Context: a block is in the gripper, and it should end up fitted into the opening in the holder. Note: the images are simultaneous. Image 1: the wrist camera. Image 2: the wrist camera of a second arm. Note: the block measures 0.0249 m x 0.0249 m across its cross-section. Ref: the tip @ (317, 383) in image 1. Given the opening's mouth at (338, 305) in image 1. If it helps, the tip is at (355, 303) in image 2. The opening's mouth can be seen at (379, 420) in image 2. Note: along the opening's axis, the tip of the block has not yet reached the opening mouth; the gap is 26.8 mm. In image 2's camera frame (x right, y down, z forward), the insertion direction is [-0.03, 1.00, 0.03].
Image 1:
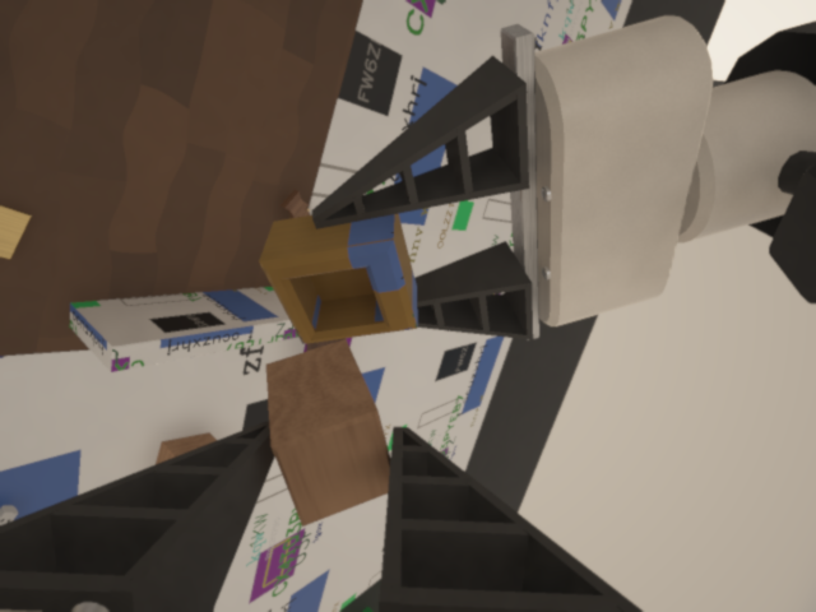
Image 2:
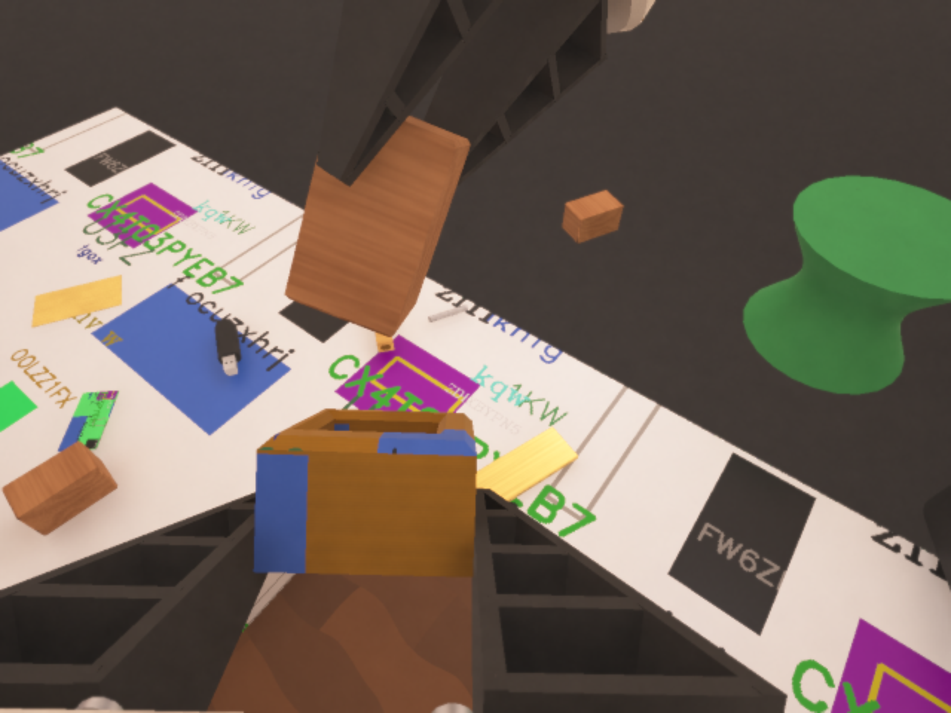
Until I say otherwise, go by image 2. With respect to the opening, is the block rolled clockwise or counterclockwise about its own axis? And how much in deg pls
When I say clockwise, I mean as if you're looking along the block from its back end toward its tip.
Clockwise, 3°
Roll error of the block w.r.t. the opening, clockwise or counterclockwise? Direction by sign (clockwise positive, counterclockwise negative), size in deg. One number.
3
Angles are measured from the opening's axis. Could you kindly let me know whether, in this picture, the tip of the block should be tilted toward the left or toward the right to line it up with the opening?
The tip should be tilted toward the right.
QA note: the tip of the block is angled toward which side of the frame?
Left
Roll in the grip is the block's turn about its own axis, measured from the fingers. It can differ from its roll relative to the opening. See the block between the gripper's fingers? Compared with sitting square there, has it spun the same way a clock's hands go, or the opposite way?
It has spun the opposite way to a clock's hands, by 14°.
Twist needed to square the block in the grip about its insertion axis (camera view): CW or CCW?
CW
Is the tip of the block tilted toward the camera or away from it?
away
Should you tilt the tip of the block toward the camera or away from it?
toward
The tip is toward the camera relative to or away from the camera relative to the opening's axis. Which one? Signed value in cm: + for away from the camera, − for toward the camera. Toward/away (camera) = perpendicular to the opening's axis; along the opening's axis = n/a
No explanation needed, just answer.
0.73
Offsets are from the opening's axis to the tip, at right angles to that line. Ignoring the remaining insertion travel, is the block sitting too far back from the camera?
Yes.
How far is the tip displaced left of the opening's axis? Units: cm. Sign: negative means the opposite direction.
0.63
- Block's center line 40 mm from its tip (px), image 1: (338, 464)
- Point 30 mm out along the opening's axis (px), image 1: (327, 375)
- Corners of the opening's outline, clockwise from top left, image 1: (287, 282), (365, 270), (384, 326), (314, 336)
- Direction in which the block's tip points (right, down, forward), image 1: [-0.30, -0.34, 0.89]
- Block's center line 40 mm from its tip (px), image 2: (405, 132)
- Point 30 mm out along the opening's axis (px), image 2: (383, 288)
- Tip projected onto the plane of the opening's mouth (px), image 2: (351, 415)
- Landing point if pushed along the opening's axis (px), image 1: (327, 322)
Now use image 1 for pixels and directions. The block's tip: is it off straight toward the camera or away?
Away, by 26°.
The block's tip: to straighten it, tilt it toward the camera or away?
Toward, by 26°.
